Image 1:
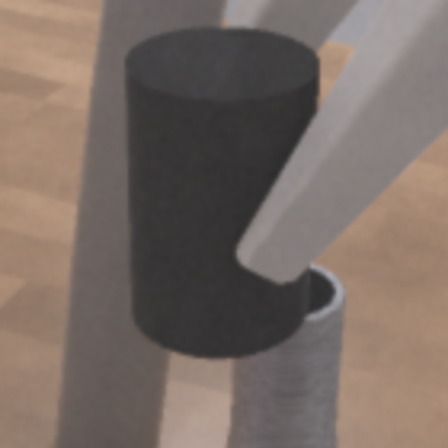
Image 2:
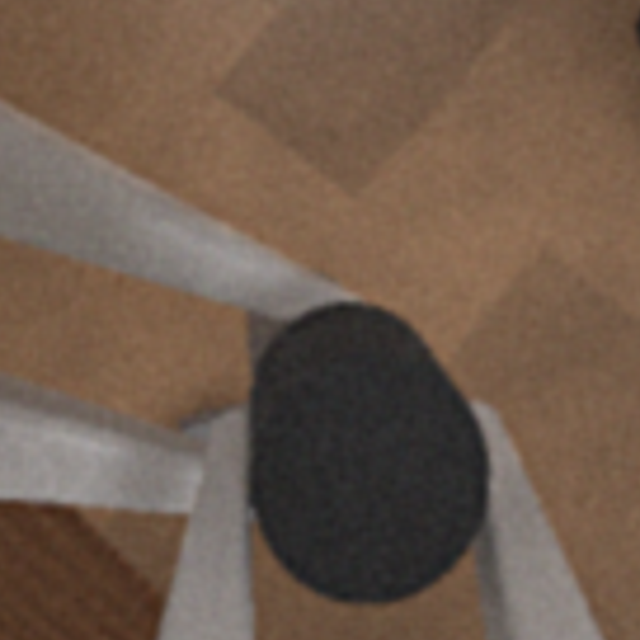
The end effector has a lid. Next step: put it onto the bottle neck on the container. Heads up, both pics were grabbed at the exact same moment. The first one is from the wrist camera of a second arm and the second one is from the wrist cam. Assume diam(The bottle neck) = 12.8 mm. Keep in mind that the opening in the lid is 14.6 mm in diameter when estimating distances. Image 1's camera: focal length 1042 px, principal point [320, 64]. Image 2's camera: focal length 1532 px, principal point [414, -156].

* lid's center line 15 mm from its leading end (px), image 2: [358, 436]
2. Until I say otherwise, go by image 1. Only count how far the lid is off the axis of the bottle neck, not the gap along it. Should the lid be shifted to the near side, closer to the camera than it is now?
No
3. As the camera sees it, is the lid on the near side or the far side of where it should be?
the near side
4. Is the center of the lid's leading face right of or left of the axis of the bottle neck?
left
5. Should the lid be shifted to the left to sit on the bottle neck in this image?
No
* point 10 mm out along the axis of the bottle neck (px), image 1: [294, 212]
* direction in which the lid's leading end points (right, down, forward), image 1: [-0.05, 0.92, 0.38]
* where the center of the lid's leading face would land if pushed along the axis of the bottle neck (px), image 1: [220, 307]
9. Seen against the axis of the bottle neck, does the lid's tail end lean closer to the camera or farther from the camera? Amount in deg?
1° closer
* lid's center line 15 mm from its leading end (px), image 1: [221, 185]
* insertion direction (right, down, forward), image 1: [-0.05, 0.93, 0.36]
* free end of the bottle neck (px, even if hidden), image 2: [352, 492]
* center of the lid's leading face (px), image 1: [220, 304]
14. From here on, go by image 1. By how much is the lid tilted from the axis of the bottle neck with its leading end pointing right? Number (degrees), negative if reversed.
0
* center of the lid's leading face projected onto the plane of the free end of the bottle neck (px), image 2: [346, 401]
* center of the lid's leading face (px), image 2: [346, 401]
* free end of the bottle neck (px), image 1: [290, 289]
